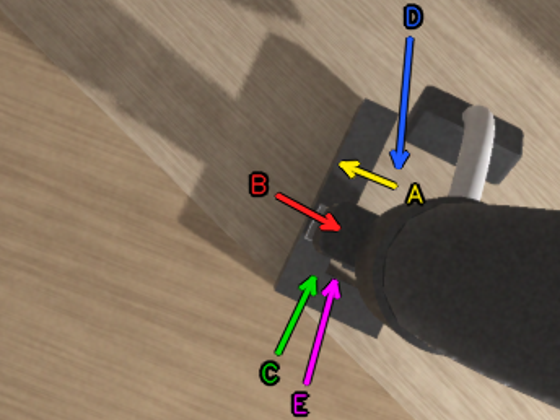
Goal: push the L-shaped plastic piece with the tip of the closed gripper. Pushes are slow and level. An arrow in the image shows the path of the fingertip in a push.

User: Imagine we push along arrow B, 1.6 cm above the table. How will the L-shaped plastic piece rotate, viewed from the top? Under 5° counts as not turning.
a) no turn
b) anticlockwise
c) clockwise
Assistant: a

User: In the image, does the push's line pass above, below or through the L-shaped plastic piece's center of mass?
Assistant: Through it

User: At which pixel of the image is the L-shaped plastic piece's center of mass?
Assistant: (337, 229)

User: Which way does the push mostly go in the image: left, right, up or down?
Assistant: right
